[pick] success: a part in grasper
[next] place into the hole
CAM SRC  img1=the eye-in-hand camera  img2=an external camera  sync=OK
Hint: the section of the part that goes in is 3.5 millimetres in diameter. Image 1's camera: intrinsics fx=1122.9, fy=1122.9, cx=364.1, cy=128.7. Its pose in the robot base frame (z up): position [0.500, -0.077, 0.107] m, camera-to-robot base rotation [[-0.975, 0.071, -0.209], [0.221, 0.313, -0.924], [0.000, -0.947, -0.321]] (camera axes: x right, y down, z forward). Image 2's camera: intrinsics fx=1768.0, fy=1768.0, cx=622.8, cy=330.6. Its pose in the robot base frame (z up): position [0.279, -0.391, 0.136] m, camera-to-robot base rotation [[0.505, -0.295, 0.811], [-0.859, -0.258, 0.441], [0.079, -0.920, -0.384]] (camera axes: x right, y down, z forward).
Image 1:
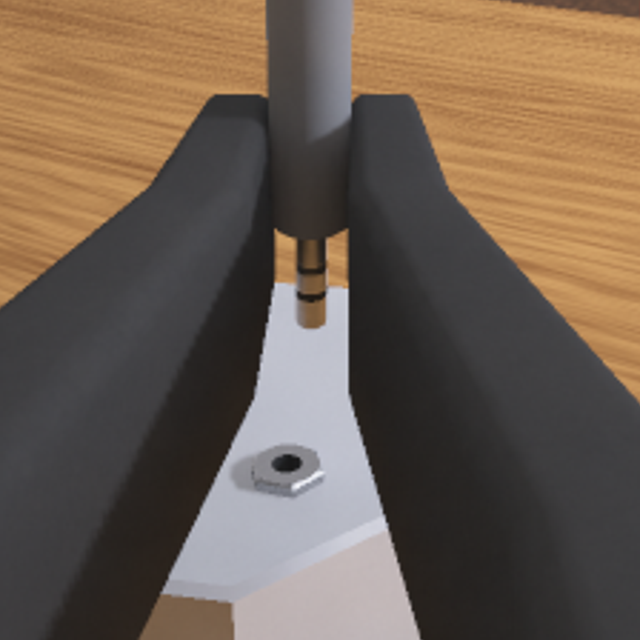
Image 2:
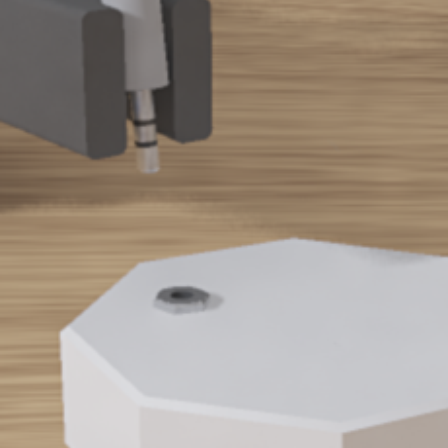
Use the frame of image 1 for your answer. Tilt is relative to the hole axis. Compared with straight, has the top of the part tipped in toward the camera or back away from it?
It has tipped 7 degrees in toward the camera.
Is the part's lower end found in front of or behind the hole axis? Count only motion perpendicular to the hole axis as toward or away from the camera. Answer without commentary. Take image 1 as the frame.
In front
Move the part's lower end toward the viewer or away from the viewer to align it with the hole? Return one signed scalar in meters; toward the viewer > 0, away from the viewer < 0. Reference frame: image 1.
-0.003
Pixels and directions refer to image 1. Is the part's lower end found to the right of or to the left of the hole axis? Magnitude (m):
Right, 0.003 m
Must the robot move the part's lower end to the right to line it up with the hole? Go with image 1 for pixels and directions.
No
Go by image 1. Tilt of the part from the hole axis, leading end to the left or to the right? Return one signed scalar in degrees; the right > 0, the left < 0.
0
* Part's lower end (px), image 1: (311, 323)
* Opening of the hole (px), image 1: (286, 463)
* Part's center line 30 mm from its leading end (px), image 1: (309, 86)
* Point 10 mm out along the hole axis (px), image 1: (285, 394)
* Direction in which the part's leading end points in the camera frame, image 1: [-0.01, 0.90, 0.43]
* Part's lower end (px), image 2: (149, 171)
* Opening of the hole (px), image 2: (181, 295)
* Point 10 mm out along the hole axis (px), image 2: (180, 238)
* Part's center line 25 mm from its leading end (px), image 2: (132, 15)
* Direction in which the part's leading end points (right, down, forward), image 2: [0.02, 0.95, 0.32]
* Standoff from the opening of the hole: 0.021 m
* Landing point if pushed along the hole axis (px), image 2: (152, 293)
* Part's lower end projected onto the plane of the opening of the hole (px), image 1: (314, 479)
